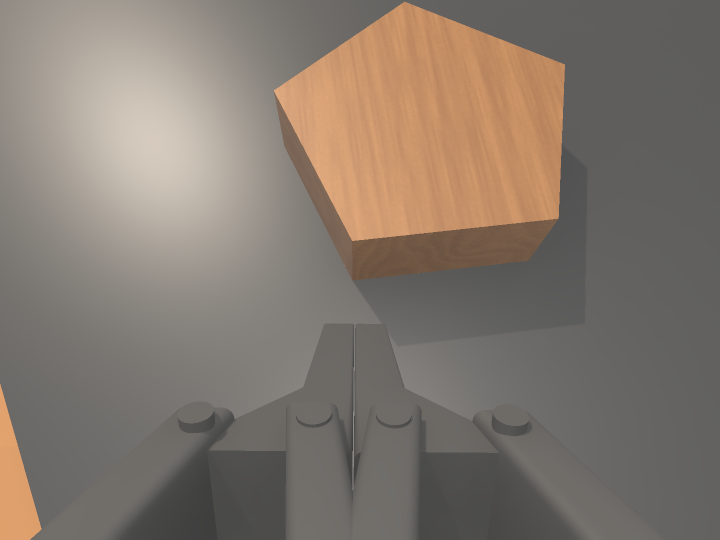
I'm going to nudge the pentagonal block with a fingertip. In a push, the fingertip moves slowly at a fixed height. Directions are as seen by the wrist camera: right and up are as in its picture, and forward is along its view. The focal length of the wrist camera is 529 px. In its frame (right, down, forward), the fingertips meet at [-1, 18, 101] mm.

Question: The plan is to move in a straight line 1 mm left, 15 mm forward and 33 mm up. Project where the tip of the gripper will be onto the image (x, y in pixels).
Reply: [350, 201]

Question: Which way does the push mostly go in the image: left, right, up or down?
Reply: up

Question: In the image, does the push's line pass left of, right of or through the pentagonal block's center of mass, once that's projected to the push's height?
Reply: Left of it

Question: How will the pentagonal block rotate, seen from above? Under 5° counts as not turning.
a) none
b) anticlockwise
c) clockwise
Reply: c

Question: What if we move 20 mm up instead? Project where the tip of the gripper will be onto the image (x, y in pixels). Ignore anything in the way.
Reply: [354, 259]

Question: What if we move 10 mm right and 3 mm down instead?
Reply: [405, 379]

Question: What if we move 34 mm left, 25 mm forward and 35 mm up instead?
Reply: [214, 200]

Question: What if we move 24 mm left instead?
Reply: [229, 364]

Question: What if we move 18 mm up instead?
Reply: [354, 271]
